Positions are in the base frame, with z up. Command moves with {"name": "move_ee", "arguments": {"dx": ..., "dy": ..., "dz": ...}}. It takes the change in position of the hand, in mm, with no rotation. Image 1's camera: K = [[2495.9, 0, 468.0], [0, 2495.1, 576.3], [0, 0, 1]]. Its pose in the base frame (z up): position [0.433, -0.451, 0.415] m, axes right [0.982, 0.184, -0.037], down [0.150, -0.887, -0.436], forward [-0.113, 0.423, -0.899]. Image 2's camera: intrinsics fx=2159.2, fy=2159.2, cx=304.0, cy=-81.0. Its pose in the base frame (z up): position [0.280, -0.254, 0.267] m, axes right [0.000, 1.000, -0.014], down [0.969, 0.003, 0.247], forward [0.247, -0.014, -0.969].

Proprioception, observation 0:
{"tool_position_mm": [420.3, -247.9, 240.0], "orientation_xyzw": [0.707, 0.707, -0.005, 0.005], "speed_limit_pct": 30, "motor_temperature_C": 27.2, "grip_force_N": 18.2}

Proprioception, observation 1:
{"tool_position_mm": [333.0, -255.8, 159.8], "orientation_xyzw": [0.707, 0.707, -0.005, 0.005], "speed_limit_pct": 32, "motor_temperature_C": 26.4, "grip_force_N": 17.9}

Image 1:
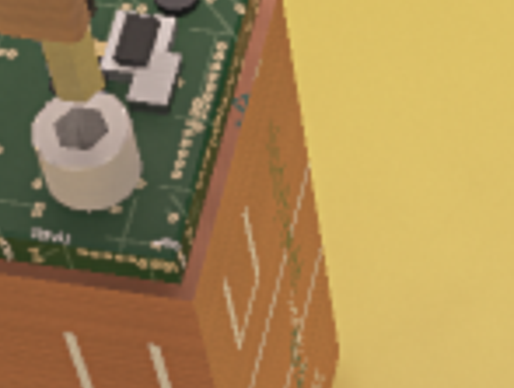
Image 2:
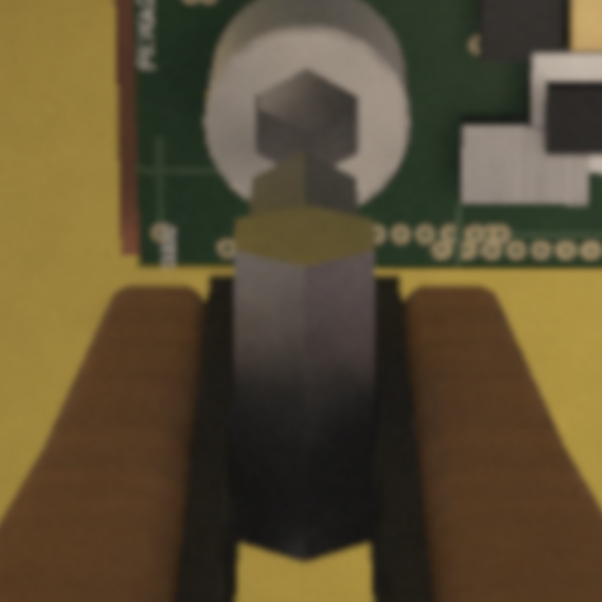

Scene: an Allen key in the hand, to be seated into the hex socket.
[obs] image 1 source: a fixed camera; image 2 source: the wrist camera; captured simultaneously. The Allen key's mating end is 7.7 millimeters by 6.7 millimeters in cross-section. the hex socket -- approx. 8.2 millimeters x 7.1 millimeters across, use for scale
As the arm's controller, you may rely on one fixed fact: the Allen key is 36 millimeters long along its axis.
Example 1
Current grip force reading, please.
17.9 N
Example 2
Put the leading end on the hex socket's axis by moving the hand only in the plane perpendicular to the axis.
{"name": "move_ee", "arguments": {"dx": -1.6, "dy": 0.0, "dz": 0.0}}
